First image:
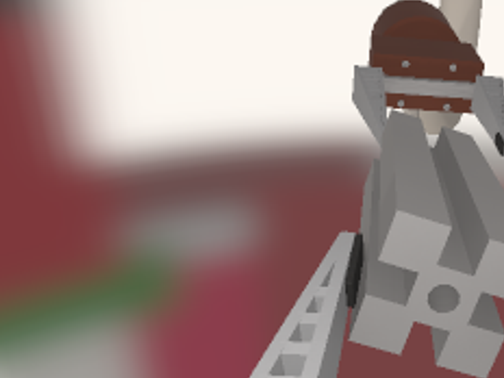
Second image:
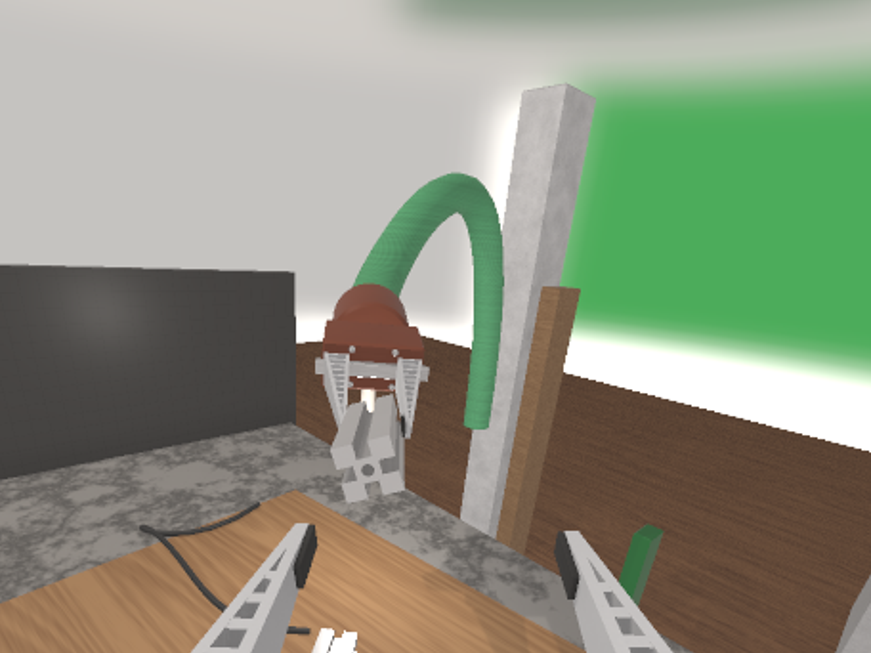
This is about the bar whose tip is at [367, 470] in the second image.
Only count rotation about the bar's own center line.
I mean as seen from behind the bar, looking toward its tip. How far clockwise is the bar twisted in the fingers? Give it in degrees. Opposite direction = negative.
19
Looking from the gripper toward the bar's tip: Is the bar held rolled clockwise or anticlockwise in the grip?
Clockwise
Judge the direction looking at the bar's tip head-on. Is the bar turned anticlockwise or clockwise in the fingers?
Anticlockwise
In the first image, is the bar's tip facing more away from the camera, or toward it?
Away
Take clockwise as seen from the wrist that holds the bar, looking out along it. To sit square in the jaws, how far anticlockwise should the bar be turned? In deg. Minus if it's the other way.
19
